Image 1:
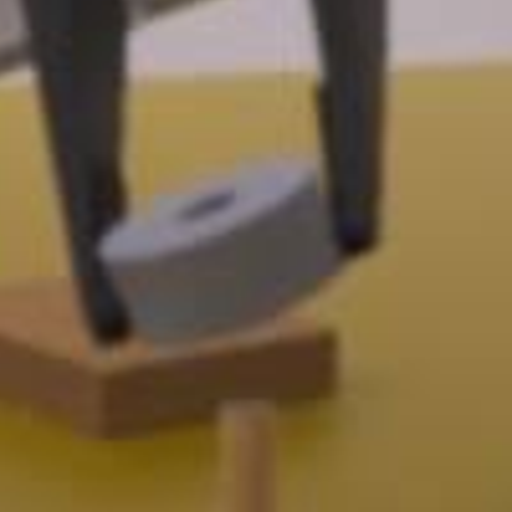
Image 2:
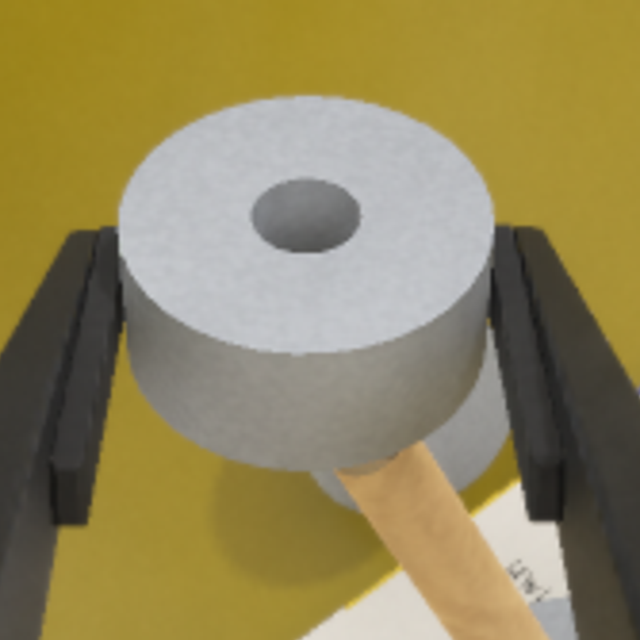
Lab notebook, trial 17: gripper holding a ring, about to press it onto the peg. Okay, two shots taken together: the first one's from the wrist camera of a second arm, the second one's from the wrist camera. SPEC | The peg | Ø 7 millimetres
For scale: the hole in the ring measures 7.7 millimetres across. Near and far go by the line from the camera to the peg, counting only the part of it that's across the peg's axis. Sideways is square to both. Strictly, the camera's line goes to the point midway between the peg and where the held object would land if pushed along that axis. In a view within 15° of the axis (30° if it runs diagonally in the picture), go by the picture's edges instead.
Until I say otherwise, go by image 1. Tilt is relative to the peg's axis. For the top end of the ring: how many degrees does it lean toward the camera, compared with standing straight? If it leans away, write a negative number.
+4°
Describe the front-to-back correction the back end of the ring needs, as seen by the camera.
Leaning away from the camera
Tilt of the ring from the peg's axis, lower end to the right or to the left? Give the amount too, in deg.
23° right
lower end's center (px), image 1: (245, 296)
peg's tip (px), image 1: (250, 409)
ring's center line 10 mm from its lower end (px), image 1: (212, 219)
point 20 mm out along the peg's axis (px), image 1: (252, 242)
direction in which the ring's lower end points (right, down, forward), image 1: [0.34, 0.88, 0.33]
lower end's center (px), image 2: (306, 333)
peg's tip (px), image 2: (365, 436)
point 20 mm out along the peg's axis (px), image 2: (262, 282)
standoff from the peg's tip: 1.35 cm
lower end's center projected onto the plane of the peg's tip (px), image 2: (374, 435)
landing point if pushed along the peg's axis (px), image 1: (243, 408)
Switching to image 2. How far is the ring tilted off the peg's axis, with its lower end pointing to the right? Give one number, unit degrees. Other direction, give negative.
-23
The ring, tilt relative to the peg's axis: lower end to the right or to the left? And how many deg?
23° left
